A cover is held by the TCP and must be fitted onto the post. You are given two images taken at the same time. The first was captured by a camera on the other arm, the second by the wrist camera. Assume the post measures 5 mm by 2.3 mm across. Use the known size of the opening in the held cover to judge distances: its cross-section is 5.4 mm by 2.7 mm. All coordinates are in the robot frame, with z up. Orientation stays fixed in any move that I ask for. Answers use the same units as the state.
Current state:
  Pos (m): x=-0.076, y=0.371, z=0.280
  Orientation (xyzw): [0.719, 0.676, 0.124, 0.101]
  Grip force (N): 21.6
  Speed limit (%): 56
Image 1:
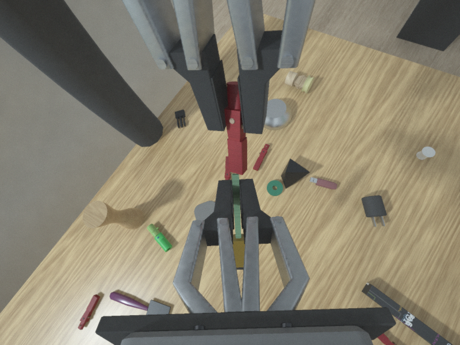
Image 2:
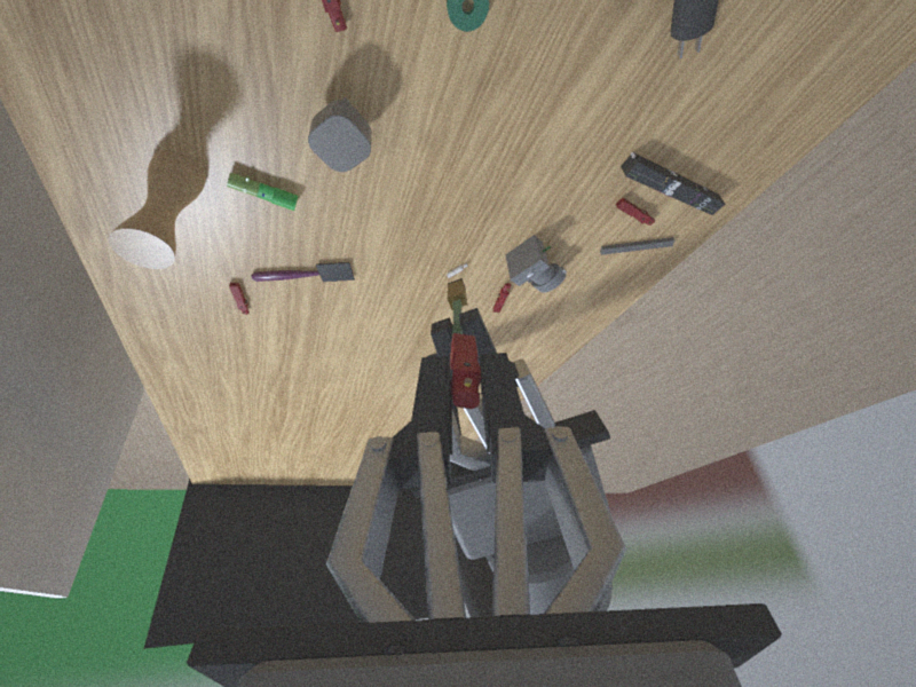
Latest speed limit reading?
56%
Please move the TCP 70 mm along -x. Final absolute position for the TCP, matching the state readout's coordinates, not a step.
x=-0.146, y=0.371, z=0.280
